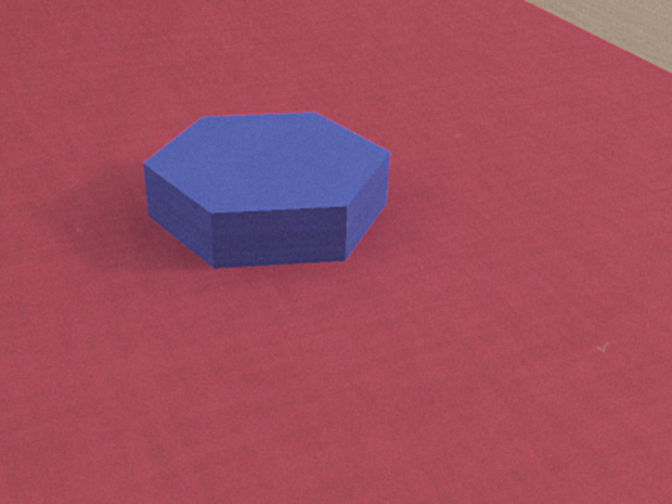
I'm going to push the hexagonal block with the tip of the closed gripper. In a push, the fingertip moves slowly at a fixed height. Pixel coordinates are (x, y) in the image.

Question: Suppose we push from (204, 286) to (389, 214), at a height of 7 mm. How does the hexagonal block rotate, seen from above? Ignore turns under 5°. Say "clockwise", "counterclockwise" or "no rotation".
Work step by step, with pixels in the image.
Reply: In the image, it goes mostly right.
The center of mass is at (268, 183). Projected to the push's height, it's at (268, 191).
The push's line passes below the center of mass.
Pushing right, below the center of mass, turns it counterclockwise.
Answer: counterclockwise
